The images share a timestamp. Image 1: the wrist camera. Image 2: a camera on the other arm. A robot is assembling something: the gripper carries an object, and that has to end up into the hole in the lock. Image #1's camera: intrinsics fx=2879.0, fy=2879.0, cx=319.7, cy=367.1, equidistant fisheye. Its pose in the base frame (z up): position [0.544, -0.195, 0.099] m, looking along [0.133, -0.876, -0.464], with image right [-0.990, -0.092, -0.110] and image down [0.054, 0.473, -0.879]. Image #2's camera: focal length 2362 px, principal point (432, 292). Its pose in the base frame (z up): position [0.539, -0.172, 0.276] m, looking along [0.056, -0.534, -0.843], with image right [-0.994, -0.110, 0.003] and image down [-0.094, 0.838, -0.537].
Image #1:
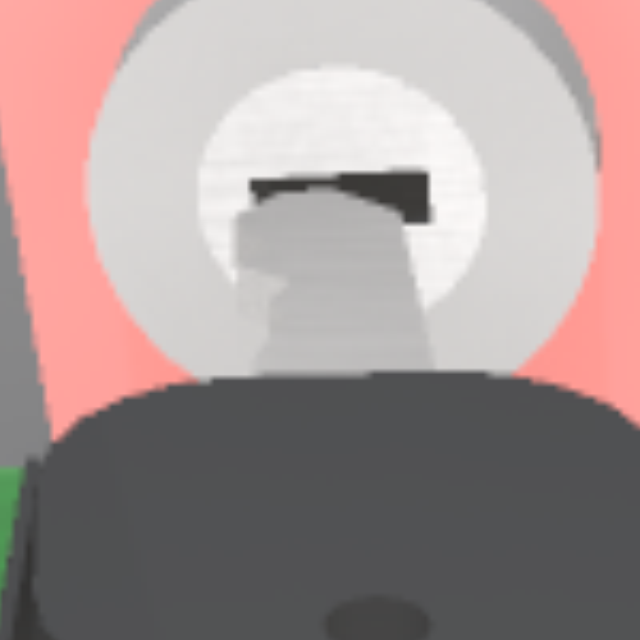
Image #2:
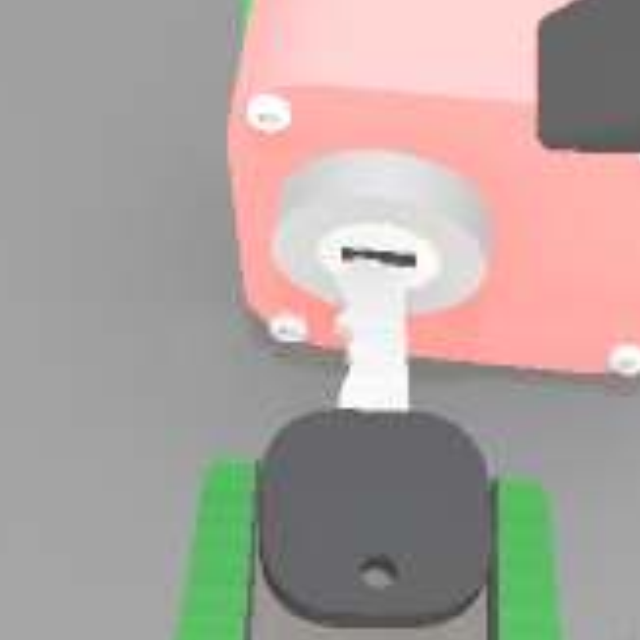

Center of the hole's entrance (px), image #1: (341, 201)
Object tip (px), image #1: (309, 215)
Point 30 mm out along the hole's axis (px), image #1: (279, 509)
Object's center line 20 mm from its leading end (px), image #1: (336, 399)
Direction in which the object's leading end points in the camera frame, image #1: [-0.06, -0.45, 0.89]
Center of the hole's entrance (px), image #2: (378, 257)
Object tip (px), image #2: (365, 264)
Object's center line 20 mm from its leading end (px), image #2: (370, 408)
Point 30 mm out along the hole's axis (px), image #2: (346, 477)
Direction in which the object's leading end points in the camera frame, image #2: [-0.05, -0.84, 0.54]
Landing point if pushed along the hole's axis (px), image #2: (366, 256)
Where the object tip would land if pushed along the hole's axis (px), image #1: (311, 205)
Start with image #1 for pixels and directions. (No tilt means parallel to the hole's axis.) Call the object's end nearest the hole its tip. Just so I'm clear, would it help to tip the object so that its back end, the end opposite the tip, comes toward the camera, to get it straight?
No
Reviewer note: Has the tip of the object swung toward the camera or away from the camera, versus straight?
The tip has swung 3° away from the camera.
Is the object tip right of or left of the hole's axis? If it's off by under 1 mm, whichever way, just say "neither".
Left
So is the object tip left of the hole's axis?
Yes
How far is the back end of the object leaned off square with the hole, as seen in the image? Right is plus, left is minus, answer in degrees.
8°
